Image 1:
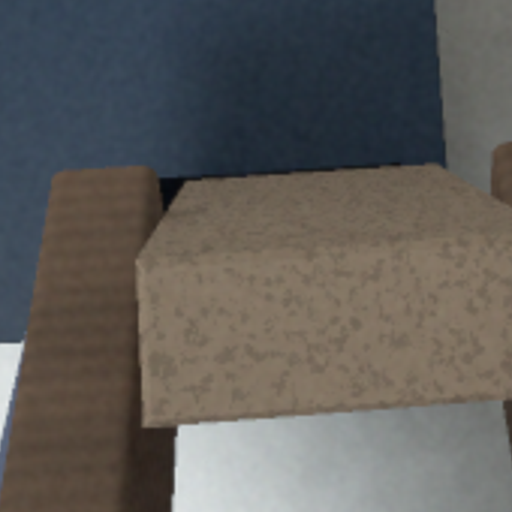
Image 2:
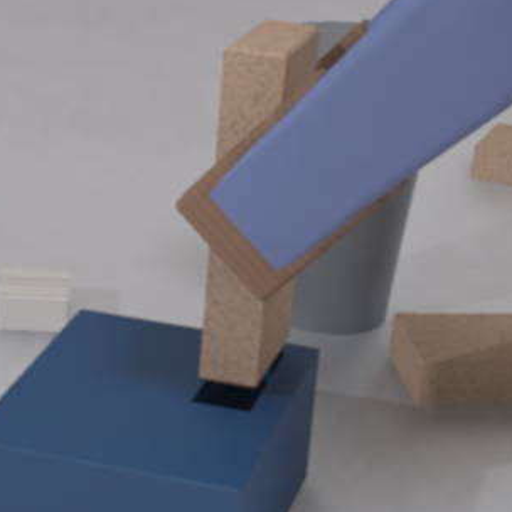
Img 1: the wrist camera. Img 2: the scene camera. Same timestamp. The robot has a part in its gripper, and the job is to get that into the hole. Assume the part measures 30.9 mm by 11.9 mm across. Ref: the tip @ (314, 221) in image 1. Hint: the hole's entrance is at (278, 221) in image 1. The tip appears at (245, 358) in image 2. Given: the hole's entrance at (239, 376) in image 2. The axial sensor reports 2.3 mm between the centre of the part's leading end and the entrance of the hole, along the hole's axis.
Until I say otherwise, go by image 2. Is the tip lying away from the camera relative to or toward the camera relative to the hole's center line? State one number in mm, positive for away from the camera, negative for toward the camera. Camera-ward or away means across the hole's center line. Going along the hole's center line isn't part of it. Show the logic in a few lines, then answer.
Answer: Tip at (245, 358), hole at (239, 376)
Gap along the axis ≈ 2.3 mm
Pushed straight in, it lands at (244, 368)
Its miss has a component of 8.8 px away from the camera
Scale that way ≈ 1.98 px/mm
Offset = 8.8 / 1.98 = 4.4 mm
Final answer: 4.4
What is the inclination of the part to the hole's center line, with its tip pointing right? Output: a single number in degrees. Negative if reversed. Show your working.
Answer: Tip at (245, 358)
50 mm back along its center line: (266, 123)
If it were straight, that would be at (263, 126)
The difference has a component of 2.2 px right
At about 5.06 px/mm, that's 2.2 / 5.06 = 0.4 mm
Its tail end leans asin(0.4 / 50) = 0° that way
Final answer: 0
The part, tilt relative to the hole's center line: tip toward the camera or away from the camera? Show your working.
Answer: Tip at (245, 358)
50 mm back along its center line: (266, 123)
If it were straight, that would be at (263, 126)
The difference has a component of 3.1 px away from the camera
At about 1.49 px/mm, that's 3.1 / 1.49 = 2.1 mm
Its tail end leans asin(2.1 / 50) = 2° that way, so its tip points toward the camera
Final answer: toward
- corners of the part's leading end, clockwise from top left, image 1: (192, 185), (430, 169), (436, 256), (196, 273)
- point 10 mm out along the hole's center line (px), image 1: (275, 232)
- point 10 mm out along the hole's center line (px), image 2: (243, 332)
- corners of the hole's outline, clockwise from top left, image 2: (229, 343), (285, 352), (250, 412), (190, 402)
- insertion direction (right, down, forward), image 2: [-0.06, 0.86, 0.50]
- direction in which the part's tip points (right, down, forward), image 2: [-0.07, 0.88, 0.47]
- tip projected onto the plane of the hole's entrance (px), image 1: (314, 218)
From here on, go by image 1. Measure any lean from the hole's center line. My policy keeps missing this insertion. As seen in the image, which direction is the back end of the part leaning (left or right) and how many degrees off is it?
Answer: Right, 2 degrees
